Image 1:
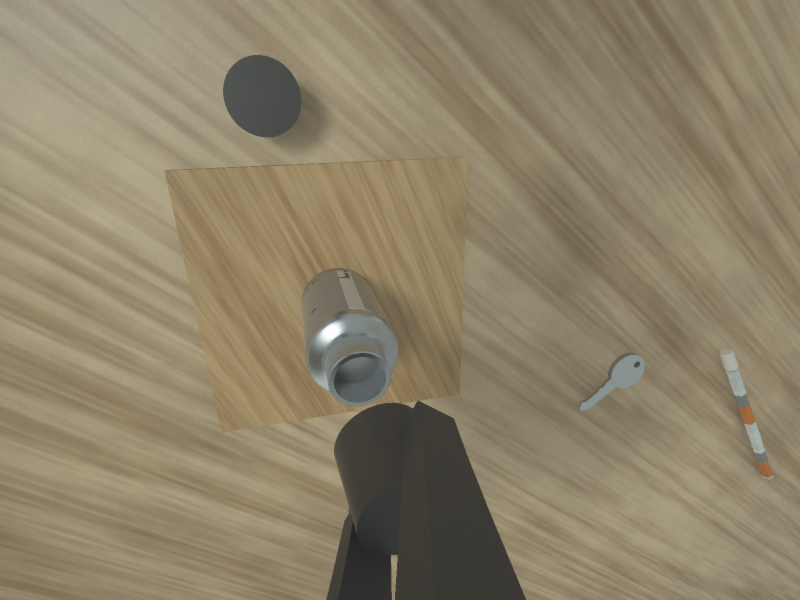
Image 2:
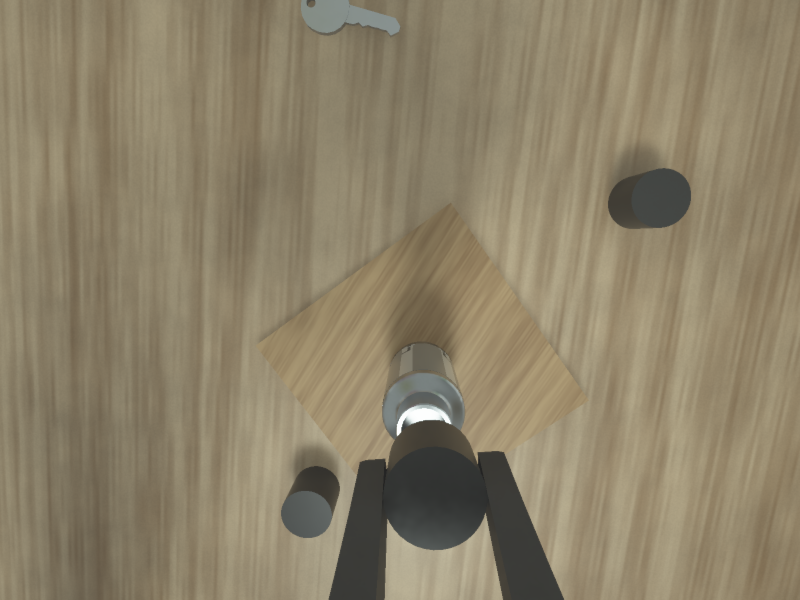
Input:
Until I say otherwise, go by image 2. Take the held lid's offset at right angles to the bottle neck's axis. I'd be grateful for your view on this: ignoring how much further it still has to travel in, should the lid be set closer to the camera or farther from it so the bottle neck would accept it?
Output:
farther

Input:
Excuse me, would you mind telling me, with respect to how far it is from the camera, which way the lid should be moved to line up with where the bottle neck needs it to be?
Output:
Farther from the camera

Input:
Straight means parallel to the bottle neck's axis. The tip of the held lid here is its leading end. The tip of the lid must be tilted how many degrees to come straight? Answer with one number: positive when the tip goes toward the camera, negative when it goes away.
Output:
+7.5°

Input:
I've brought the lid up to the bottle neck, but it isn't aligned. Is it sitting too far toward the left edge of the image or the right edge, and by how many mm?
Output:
The right edge, 2 mm
